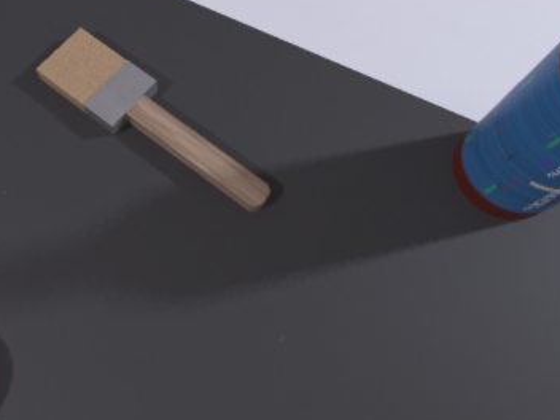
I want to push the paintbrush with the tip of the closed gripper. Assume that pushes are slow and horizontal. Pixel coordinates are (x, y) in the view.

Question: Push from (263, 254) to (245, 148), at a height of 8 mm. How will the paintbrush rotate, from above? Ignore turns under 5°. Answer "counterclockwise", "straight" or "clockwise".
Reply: counterclockwise
